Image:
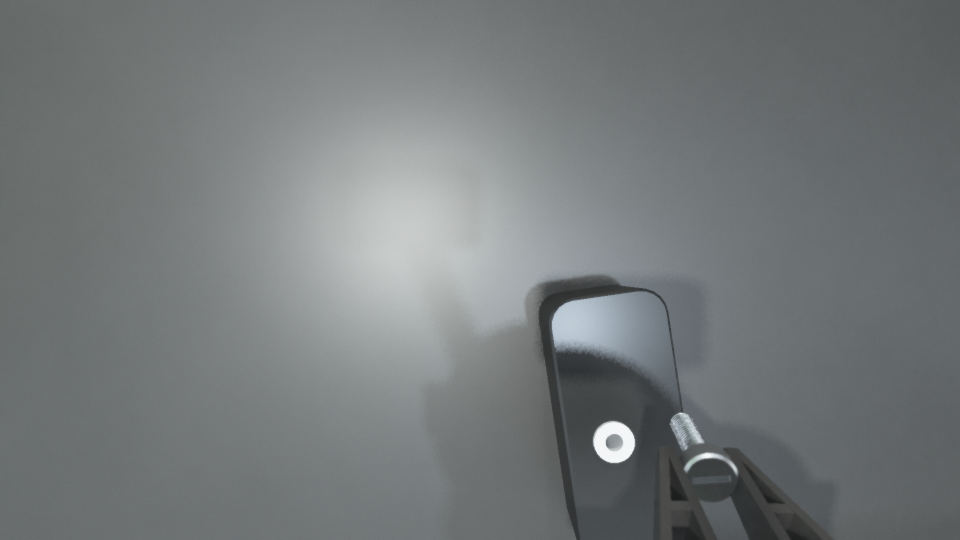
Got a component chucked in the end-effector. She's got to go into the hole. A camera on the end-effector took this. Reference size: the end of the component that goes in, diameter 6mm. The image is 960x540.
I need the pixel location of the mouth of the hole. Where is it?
[614, 442]

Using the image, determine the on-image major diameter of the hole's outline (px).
18

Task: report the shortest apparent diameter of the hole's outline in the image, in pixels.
18

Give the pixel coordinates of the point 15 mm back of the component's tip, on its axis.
[696, 451]

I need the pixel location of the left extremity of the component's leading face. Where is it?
[670, 422]

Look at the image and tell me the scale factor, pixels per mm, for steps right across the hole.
2.9

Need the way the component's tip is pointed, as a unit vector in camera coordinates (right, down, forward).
[0.16, -0.15, 0.98]

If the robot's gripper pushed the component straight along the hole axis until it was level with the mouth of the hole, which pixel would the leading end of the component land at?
[637, 386]

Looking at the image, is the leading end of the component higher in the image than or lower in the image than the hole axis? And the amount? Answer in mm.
20 mm higher

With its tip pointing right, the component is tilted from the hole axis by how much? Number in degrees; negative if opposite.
7.5

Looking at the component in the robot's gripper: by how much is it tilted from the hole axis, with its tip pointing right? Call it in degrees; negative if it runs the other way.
7.5

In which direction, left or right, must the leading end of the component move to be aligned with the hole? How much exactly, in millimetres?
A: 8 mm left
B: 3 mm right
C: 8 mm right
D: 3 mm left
A

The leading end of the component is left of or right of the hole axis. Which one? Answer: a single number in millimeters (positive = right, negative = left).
8

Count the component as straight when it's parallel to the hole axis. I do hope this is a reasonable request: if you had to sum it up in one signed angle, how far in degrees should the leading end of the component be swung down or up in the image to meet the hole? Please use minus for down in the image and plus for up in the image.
-8.8°

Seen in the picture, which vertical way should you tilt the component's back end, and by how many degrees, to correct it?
Up, 8.8°
